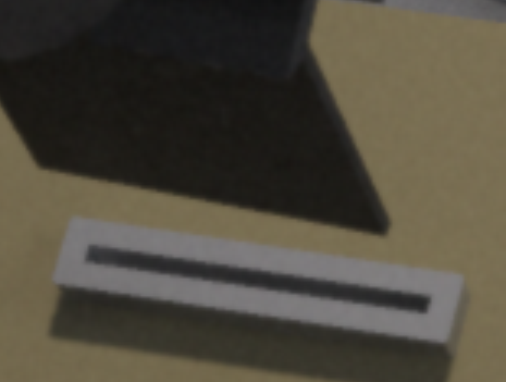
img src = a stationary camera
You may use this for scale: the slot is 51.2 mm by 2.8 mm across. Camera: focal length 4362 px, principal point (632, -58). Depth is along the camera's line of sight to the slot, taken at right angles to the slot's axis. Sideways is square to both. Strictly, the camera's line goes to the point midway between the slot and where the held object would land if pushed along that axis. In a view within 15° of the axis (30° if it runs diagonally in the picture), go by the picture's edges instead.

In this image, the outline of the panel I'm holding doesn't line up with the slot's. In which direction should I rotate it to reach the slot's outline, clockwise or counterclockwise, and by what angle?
Counterclockwise, 3°.
